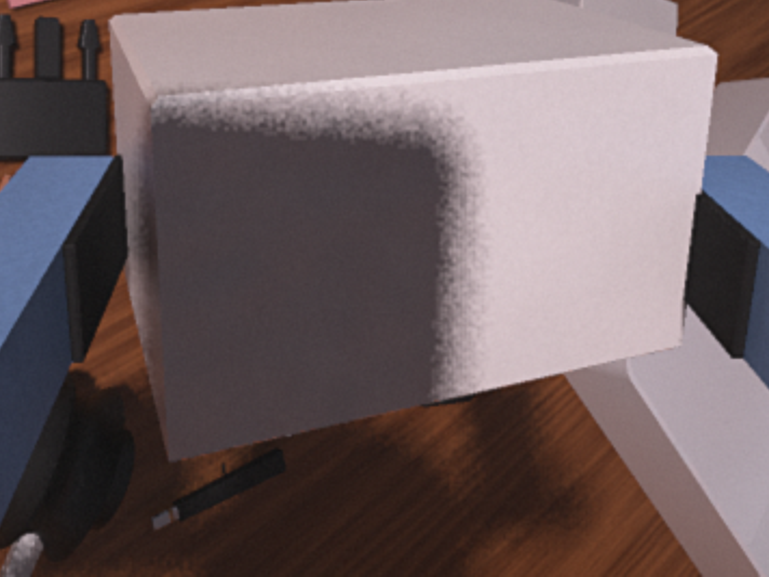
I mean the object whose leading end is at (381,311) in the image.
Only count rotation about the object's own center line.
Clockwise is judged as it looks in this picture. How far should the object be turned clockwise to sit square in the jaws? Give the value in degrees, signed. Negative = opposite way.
18

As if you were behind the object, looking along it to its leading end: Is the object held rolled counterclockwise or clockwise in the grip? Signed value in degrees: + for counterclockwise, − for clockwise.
18

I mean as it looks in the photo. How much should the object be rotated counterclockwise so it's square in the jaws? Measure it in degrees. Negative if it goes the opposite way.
-18
